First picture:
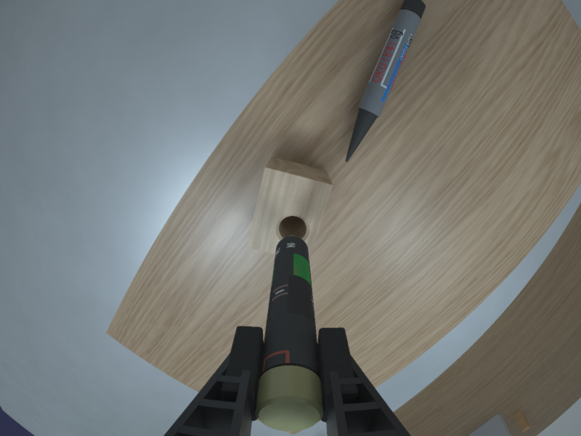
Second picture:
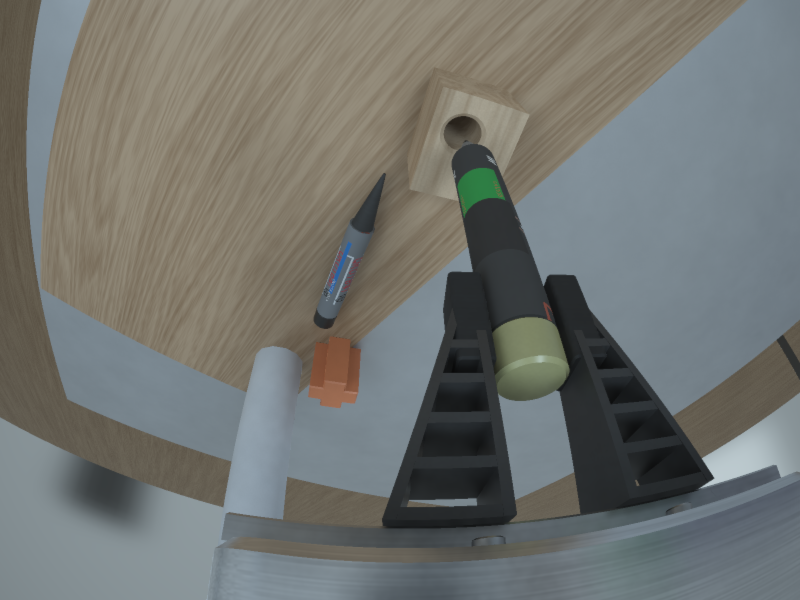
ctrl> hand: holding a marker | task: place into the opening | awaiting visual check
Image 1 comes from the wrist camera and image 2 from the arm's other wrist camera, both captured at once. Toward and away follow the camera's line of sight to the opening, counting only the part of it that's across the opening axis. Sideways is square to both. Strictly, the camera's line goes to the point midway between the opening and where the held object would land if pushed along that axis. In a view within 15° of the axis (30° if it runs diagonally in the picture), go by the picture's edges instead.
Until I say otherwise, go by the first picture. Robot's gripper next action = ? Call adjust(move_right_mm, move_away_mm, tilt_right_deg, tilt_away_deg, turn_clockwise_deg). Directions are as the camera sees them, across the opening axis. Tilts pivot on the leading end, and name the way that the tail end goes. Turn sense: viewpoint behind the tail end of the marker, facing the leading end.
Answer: adjust(0.0, 0.0, -1, 1, 0)
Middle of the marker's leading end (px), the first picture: (292, 235)
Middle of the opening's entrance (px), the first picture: (292, 230)
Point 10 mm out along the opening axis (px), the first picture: (292, 236)
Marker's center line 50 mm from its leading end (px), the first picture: (291, 275)
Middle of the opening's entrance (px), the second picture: (463, 135)
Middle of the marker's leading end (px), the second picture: (466, 141)
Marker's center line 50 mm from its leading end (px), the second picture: (483, 197)
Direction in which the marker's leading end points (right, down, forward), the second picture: [0.01, -0.72, 0.70]
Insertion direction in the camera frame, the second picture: [-0.01, -0.70, 0.71]
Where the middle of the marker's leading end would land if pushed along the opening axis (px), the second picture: (463, 135)
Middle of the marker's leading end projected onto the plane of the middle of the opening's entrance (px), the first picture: (292, 230)

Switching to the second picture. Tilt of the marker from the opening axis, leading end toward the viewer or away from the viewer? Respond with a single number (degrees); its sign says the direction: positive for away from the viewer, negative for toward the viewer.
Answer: -1
